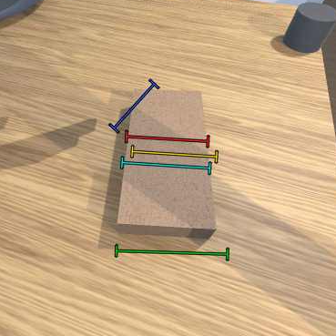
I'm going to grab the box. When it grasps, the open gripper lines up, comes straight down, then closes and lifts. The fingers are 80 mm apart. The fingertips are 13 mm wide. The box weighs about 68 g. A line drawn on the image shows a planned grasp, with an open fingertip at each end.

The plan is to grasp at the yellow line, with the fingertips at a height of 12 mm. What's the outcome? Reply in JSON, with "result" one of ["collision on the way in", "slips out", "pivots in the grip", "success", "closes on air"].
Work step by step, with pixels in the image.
Open fingertips: [132, 151] and [216, 156]
Way in: a finger hits the box at [129, 150].
Answer: {"result": "collision on the way in"}
